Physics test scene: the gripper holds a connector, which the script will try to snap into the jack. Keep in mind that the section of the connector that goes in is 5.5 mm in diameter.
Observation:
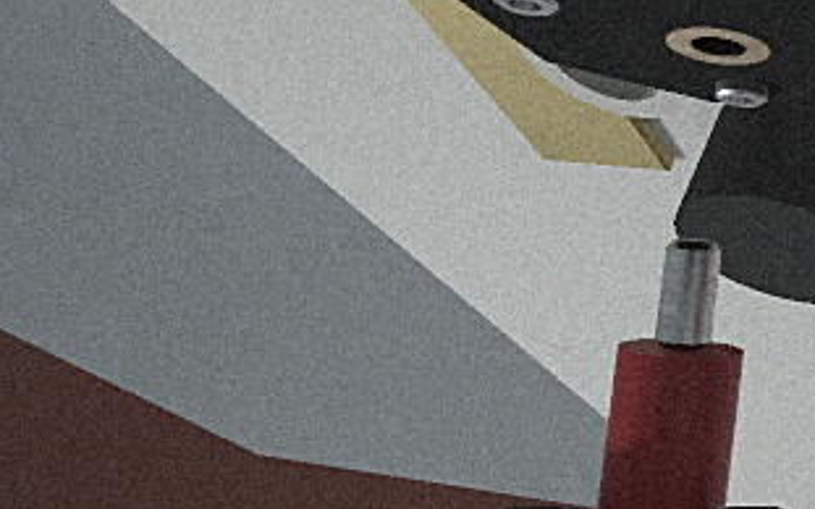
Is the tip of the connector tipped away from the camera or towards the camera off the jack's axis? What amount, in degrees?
13 deg towards
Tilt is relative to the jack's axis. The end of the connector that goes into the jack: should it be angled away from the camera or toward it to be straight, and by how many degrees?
Away from the camera, 13°
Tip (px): (695, 240)
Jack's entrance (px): (718, 46)
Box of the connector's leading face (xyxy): [675, 238, 714, 242]
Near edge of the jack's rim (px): (719, 37)
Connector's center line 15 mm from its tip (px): (677, 387)
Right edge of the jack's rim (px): (746, 50)
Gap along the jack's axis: 21 mm
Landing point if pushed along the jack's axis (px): (718, 46)
